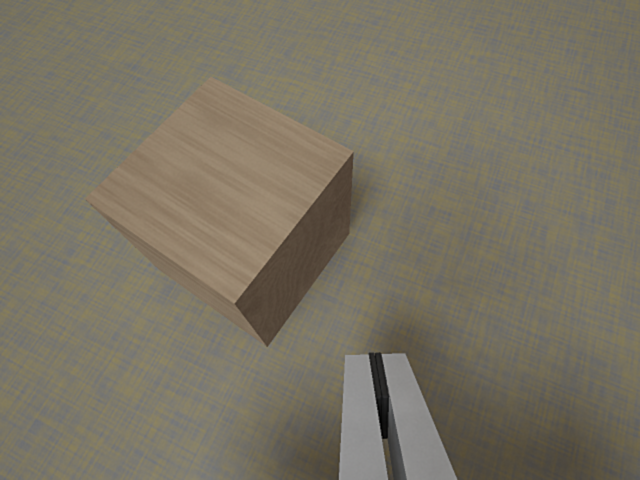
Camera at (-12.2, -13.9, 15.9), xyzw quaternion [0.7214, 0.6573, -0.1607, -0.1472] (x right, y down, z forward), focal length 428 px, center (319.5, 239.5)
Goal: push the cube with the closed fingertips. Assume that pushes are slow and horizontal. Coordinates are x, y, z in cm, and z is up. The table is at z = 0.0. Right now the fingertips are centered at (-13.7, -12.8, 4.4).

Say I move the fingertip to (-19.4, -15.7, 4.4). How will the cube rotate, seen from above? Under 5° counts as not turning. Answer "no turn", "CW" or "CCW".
CCW
